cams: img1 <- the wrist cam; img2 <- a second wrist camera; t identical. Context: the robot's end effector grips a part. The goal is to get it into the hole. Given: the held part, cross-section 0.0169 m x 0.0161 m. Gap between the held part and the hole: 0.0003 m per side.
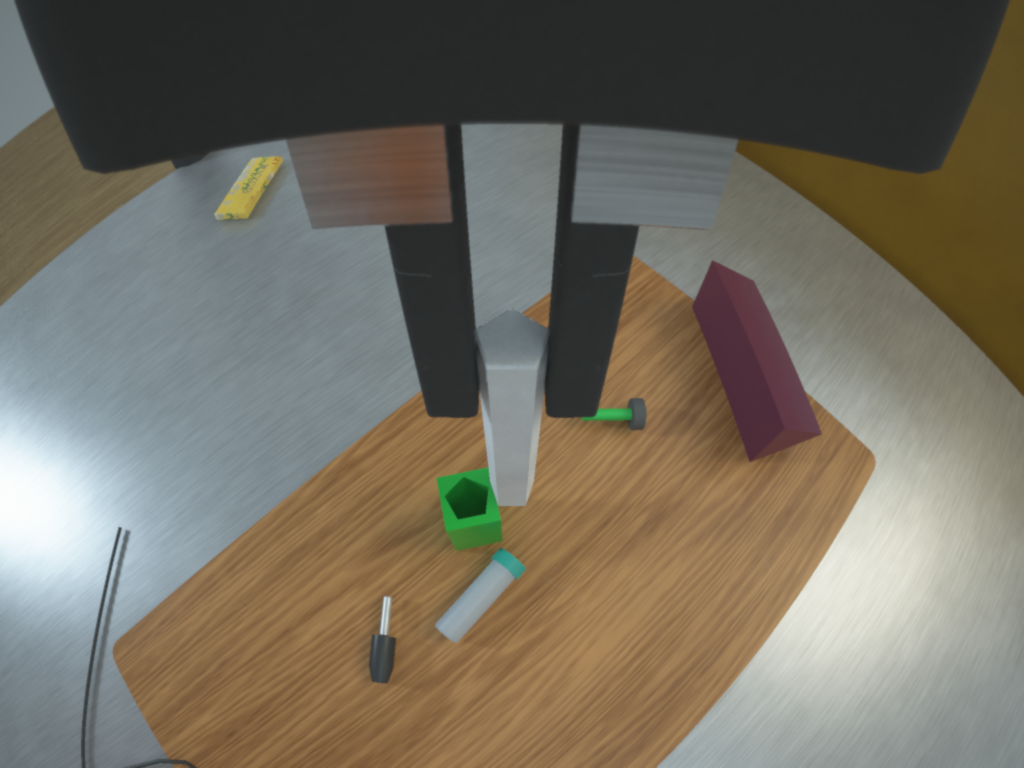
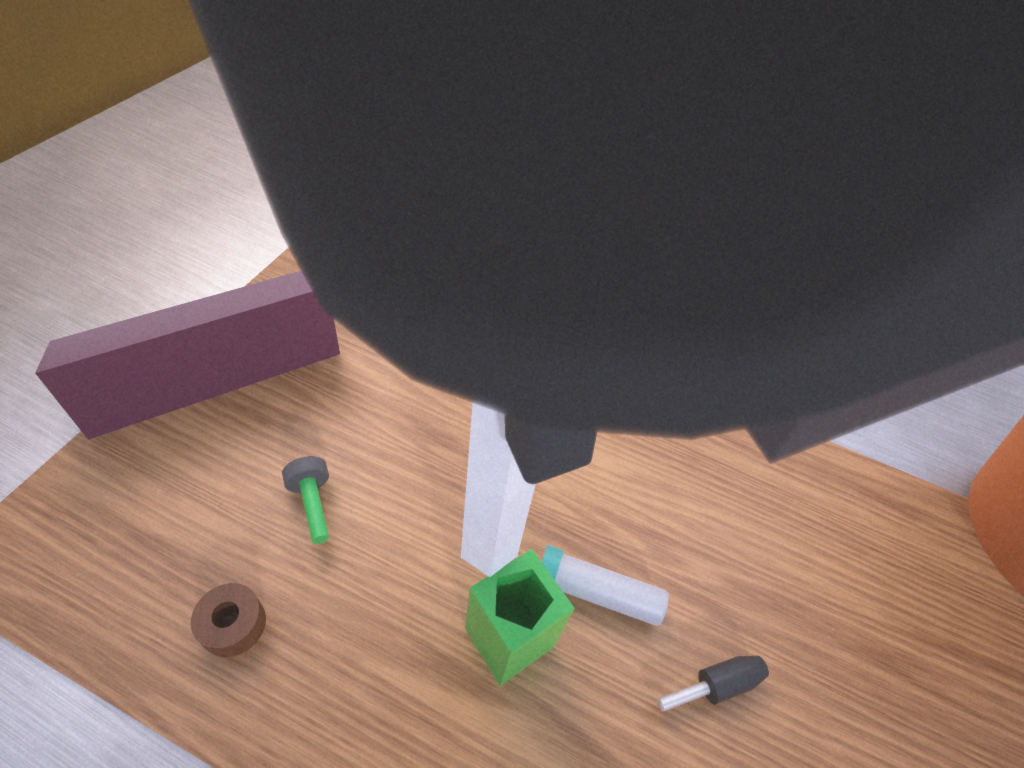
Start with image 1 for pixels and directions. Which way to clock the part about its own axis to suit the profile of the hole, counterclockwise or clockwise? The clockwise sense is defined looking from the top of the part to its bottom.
counterclockwise

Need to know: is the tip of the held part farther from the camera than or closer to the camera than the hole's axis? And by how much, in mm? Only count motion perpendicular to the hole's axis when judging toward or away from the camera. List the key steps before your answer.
Image 1: bottom at [511, 488], hole at [467, 498]
Image 2: bottom at [488, 549], hole at [522, 597]
Let g be the gap along the axis, d the offset away from image 1's camera, and s the offset to the right in image 1
s ≈ 17.5 mm
In image 1 it looks -0.8 mm out along the axis: 0.3 g + 0.94 d - 0.14 s = -0.8
In image 2 it looks 10.1 mm out along the axis: 0.34 g - 0.69 d + 0.64 s = 10.1
Solving: g = 0.2 mm, d = 1.7 mm
Final answer: 1.7 mm farther

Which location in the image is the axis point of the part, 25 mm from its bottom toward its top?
[511, 466]

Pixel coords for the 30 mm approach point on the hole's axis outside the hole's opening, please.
[460, 472]

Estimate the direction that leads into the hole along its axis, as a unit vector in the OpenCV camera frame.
[0.00, 0.49, 0.87]

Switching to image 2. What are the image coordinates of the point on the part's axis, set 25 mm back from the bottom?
[494, 511]

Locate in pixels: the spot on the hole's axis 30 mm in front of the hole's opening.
[534, 557]

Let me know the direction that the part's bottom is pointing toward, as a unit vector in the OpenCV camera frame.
[-0.10, 0.62, 0.78]

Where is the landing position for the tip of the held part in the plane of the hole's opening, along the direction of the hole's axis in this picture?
[488, 549]

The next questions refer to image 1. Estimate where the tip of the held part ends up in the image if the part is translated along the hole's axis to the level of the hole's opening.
[511, 488]
